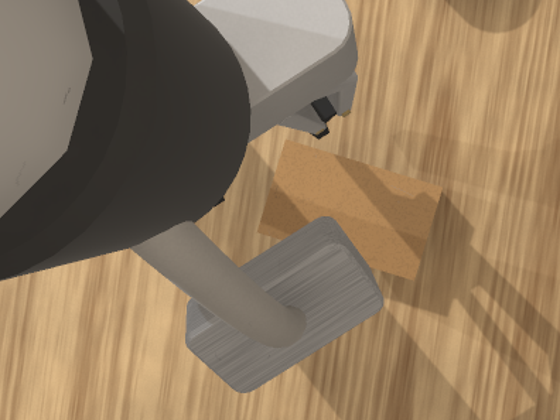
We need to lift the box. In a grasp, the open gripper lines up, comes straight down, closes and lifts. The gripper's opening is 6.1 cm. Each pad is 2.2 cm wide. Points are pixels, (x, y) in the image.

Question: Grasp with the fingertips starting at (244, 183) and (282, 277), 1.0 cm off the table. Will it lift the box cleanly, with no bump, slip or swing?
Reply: No
